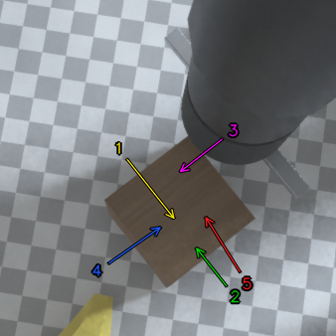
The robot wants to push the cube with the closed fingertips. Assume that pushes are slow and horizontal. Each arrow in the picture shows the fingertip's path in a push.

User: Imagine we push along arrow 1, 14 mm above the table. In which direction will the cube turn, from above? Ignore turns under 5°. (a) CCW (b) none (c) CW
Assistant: b
